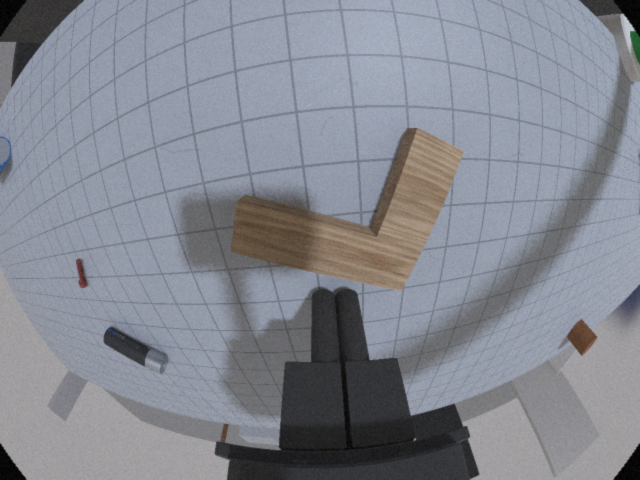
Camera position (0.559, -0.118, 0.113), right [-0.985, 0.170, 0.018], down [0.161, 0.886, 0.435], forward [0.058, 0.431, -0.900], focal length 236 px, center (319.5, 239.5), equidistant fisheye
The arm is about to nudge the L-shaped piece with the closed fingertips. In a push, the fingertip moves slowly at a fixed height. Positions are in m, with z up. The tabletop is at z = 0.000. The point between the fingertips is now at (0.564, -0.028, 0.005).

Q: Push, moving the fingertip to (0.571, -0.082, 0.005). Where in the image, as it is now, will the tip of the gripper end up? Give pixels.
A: (303, 214)

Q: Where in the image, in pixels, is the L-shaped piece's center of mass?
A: (360, 225)

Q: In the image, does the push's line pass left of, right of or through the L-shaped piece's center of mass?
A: Left of it

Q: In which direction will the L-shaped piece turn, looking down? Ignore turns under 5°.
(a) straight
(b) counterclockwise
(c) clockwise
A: c

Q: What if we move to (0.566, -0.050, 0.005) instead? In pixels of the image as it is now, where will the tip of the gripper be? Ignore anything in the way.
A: (325, 268)

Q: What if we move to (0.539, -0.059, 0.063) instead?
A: (408, 324)

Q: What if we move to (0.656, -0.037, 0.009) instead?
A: (191, 305)

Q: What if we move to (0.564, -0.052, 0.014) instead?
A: (329, 273)
